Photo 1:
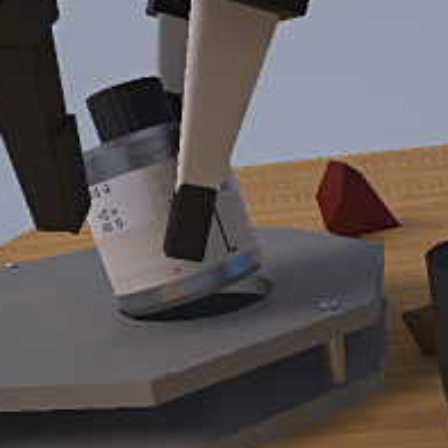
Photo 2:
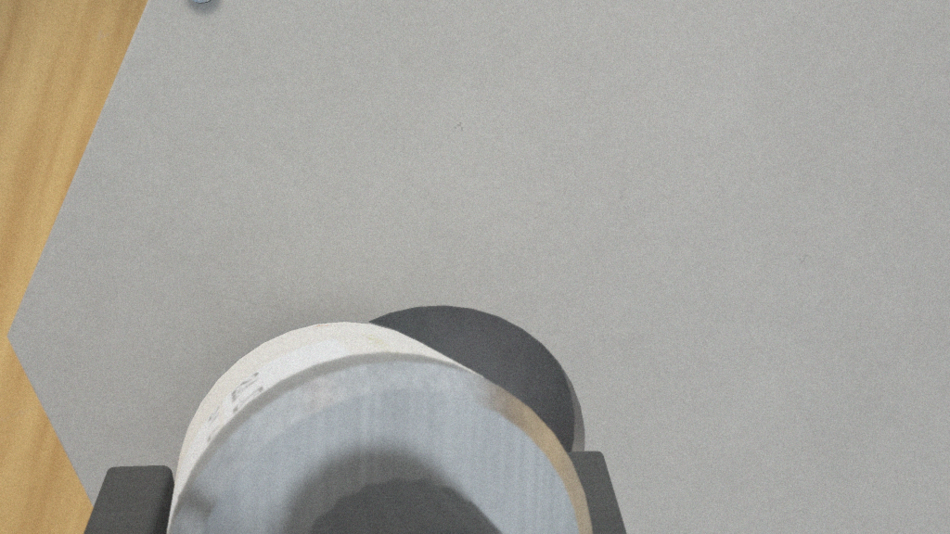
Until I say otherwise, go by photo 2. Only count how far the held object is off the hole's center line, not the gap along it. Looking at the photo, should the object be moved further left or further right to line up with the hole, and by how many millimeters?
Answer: Further right, 13.1 mm
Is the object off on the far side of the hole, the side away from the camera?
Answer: No
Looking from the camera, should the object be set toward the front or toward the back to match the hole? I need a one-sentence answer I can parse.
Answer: It should be set toward the back.
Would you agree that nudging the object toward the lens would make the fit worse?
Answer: Yes
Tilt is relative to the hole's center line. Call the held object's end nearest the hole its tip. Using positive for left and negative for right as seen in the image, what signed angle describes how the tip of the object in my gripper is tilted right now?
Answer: 10°
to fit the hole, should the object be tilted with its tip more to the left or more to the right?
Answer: right
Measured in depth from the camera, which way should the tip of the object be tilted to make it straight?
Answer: Toward the camera
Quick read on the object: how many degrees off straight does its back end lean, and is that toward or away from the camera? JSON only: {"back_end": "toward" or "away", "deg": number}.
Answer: {"back_end": "toward", "deg": 10}
